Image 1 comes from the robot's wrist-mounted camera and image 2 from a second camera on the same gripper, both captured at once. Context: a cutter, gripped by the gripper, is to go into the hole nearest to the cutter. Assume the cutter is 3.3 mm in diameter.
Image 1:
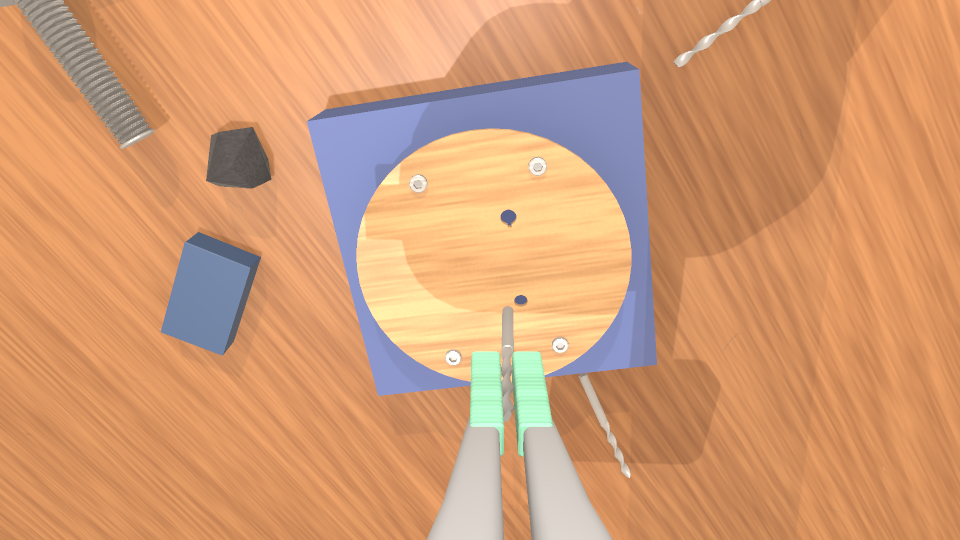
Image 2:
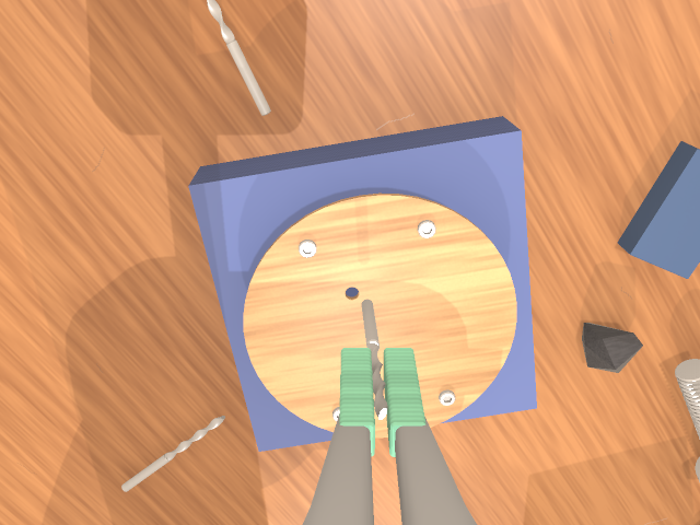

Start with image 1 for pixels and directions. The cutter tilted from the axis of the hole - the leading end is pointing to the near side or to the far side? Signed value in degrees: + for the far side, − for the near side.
0
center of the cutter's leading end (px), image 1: [507, 310]
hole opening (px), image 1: [520, 301]
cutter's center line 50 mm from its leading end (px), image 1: [507, 412]
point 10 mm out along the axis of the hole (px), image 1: [521, 316]
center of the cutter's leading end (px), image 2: [367, 303]
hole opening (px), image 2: [352, 293]
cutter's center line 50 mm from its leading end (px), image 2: [382, 409]
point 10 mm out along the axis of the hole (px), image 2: [353, 309]
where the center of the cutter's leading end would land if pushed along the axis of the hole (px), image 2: [365, 293]
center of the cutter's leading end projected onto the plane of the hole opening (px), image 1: [507, 300]
